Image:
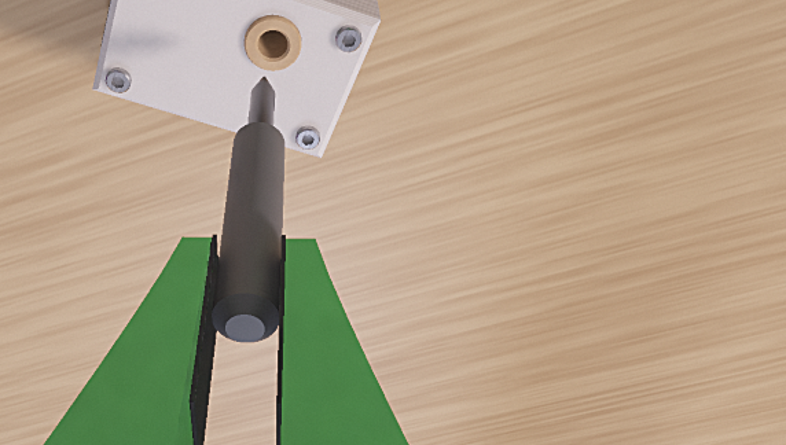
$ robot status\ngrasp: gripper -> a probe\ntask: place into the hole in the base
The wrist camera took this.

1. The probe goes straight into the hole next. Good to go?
Not yet. Move the probe 1.3 mm right. Then push it straight in.
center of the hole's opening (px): (272, 45)
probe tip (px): (264, 77)
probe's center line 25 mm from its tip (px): (259, 141)
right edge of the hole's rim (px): (287, 46)
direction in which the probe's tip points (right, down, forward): [0.03, -0.63, 0.78]
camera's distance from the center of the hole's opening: 18.5 cm
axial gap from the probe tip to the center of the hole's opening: 16.6 mm
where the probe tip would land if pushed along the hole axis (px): (266, 43)
